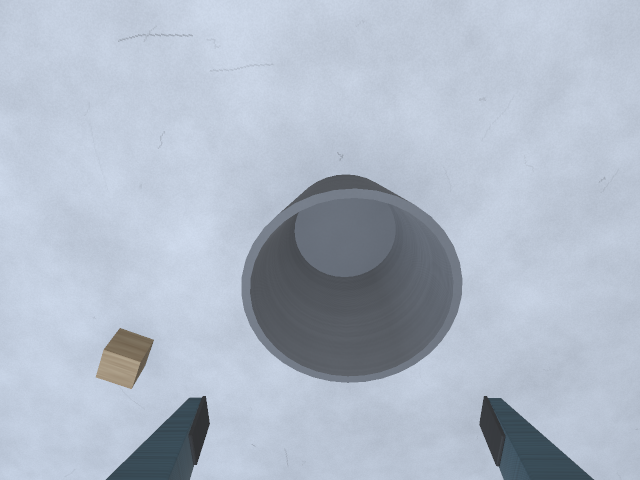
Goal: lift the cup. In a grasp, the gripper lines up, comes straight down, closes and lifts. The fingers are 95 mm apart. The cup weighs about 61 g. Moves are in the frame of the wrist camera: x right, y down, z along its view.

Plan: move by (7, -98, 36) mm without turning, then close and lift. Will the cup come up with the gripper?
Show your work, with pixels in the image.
Open fingertips: (245, 151) and (467, 149)
Their height above the table: 33 mm
Way in: clear.
The fingers overlap it by 38 mm from their tips.
They only catch its edge, so the first finger pushes it aside.
Answer: No.

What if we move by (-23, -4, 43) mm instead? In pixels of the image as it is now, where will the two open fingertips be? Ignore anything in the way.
(180, 363) and (393, 363)

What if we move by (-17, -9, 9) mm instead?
(169, 377) and (426, 377)
